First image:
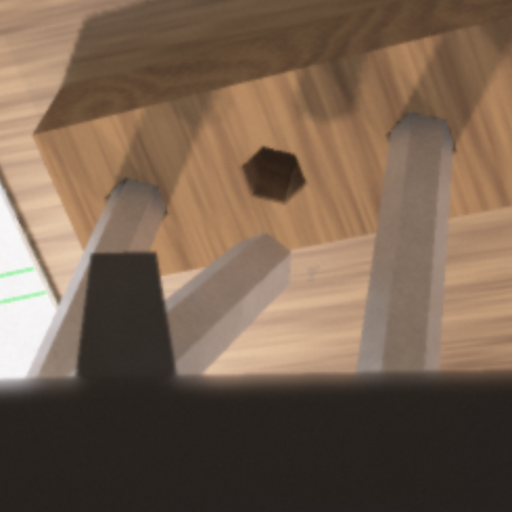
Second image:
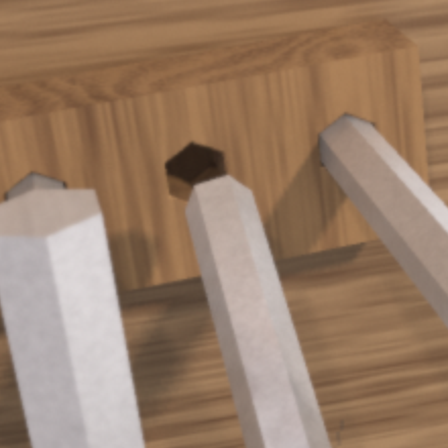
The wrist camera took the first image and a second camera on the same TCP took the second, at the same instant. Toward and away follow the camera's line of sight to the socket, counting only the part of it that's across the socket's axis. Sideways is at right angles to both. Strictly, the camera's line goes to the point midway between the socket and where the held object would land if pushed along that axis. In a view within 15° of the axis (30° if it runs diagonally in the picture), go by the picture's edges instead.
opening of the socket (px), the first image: (273, 175)
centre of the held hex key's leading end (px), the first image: (263, 262)
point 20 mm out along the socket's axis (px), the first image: (243, 282)
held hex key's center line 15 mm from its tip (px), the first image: (224, 297)
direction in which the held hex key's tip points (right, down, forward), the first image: [0.33, -0.03, 0.94]
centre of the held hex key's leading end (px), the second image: (217, 198)
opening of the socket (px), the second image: (196, 175)
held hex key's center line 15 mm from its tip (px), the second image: (251, 316)
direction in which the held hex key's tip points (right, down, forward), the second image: [-0.23, -0.70, 0.68]
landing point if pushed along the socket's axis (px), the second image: (193, 152)
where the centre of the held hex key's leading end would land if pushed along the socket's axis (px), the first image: (281, 195)

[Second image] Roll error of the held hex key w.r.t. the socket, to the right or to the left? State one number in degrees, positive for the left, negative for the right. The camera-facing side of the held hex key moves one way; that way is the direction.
-21

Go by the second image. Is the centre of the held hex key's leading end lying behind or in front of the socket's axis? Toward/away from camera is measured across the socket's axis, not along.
in front

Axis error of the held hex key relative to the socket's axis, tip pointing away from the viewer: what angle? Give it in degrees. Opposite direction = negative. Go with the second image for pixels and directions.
-20

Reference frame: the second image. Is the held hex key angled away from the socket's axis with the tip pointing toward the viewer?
yes

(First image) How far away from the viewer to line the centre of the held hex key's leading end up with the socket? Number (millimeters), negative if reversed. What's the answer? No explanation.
-2

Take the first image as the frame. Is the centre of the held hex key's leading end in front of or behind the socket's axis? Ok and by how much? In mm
2 mm behind
